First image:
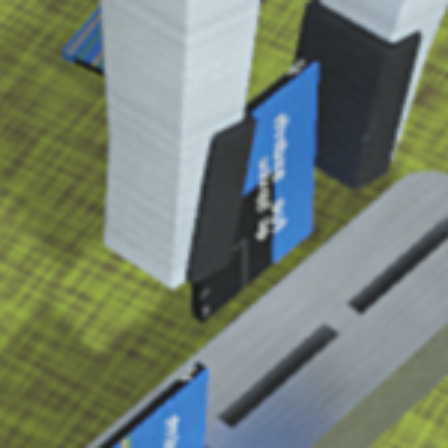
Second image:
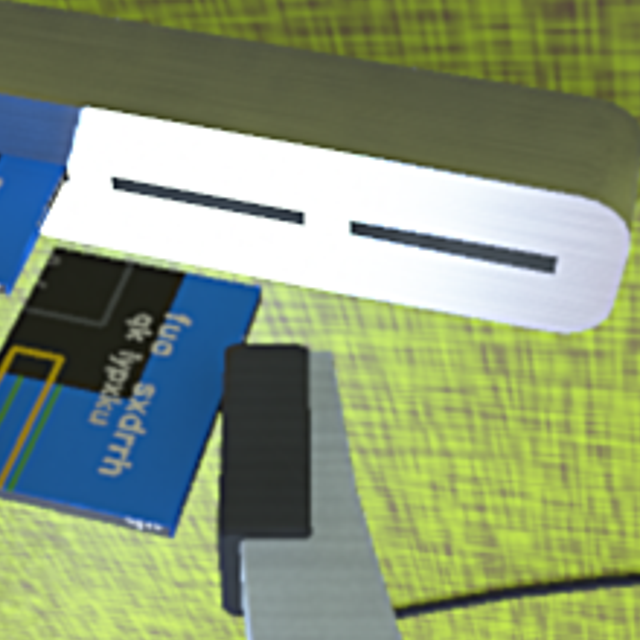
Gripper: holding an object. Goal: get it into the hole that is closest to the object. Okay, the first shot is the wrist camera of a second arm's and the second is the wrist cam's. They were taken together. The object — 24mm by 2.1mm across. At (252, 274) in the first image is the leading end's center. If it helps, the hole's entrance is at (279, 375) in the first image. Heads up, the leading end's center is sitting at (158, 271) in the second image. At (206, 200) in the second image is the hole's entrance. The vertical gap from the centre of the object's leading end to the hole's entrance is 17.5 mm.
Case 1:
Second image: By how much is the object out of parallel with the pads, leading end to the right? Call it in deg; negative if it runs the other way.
+15

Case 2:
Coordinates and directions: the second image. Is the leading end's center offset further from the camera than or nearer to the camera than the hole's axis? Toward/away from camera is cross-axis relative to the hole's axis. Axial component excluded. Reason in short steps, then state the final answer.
The second image: leading end at (158, 271), hole at (206, 200)
The first image: leading end at (252, 274), hole at (279, 375)
Let g be the gap along the axis, d the offset away from the second image's camera, and s the offset to the right in the second image
s ≈ -2.1 mm
In the second image it looks 9.2 mm out along the axis: 0.77 g + 0.64 d + 0.01 s = 9.2
In the first image it looks 14.1 mm out along the axis: 0.62 g - 0.64 d + 0.45 s = 14.1
Solving: g = 17.5 mm, d = -6.6 mm
=> nearer

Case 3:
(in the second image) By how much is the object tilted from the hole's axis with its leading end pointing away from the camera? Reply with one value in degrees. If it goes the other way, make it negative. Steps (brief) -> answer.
If it were straight, the object would be seen about 54° from end-on
It's seen about 50° from end-on
Its tail end leans 54 - 50 = 4° nearer to the camera, so its leading end points further from the camera
=> +4

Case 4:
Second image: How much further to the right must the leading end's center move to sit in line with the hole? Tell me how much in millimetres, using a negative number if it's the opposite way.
+2.1

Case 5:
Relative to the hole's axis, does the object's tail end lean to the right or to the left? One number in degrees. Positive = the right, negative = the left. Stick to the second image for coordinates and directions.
-1

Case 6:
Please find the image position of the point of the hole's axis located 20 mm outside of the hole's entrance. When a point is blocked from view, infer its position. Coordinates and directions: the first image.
(288, 288)

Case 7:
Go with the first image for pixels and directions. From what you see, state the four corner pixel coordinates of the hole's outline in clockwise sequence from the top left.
(216, 417), (324, 322), (340, 333), (232, 429)

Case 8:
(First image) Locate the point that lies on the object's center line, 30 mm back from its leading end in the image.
(253, 116)

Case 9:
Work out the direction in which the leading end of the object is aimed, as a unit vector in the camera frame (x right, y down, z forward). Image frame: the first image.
[0.03, 0.53, 0.85]

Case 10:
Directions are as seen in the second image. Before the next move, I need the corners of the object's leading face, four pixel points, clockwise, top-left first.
(55, 244), (262, 285), (262, 298), (57, 257)

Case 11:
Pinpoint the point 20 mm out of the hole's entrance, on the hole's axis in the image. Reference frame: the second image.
(156, 326)

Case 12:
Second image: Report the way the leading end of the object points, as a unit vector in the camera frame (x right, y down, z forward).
[0.25, -0.72, 0.64]

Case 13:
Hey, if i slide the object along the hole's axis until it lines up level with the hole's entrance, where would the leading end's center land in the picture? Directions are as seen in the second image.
(203, 161)

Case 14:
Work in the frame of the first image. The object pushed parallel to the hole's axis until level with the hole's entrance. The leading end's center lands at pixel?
(246, 350)

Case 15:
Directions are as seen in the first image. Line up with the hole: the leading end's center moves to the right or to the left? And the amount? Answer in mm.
right, 5.4 mm
